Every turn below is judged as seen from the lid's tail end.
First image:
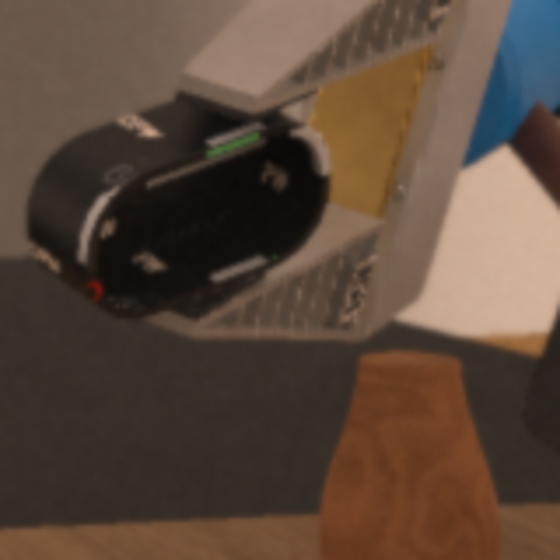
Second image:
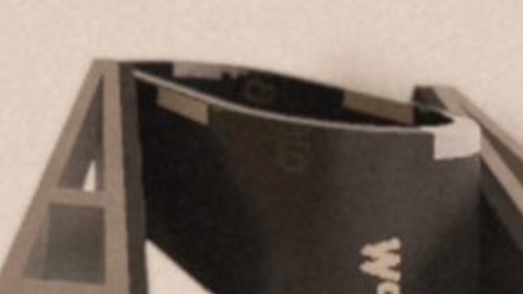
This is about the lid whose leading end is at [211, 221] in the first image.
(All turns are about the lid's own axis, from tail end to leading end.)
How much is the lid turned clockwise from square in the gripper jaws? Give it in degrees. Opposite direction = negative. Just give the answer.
20

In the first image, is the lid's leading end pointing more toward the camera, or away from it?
toward

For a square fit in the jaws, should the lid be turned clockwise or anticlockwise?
anticlockwise
